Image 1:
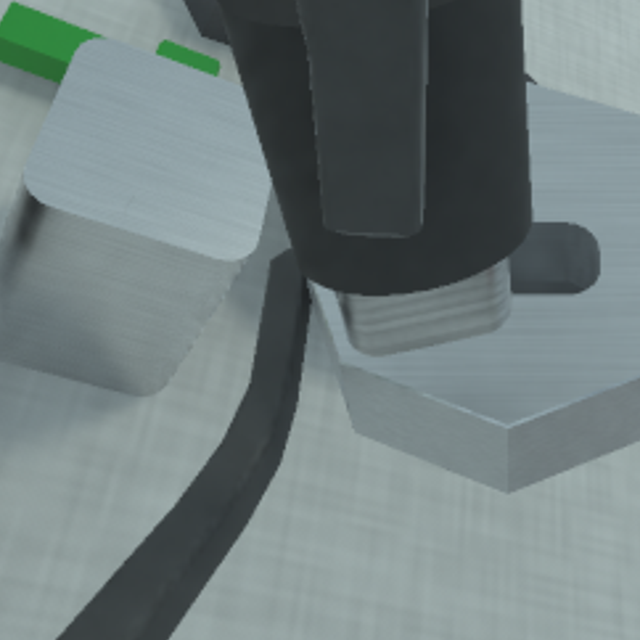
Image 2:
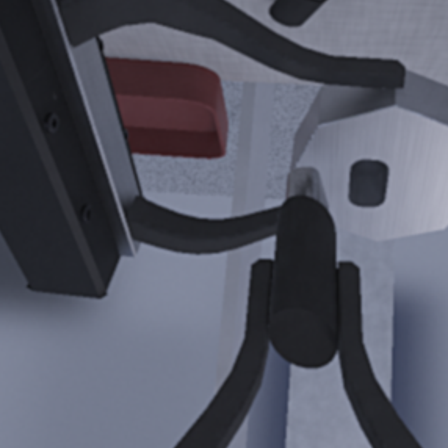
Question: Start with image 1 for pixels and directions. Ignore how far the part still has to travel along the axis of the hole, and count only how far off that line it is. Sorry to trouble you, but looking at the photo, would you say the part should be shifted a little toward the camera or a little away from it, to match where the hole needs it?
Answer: away

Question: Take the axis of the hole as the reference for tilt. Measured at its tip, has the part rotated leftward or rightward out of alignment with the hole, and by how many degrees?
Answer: Rightward, 3°

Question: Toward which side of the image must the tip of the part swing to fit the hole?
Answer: Left

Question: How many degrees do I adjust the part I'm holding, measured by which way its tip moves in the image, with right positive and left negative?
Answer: -3°

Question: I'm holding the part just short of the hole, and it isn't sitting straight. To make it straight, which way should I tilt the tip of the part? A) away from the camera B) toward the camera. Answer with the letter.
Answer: A

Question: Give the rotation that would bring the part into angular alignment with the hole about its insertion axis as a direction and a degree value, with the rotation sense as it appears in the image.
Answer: clockwise 13 deg

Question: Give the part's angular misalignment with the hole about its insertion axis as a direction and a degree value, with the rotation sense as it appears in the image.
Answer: anticlockwise 13 deg

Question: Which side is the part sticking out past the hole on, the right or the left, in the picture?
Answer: left

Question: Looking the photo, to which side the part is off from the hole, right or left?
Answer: Left

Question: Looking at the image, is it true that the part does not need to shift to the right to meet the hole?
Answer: No

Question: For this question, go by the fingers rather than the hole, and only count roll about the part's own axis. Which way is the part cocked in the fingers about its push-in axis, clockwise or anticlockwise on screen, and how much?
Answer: anticlockwise, 13°
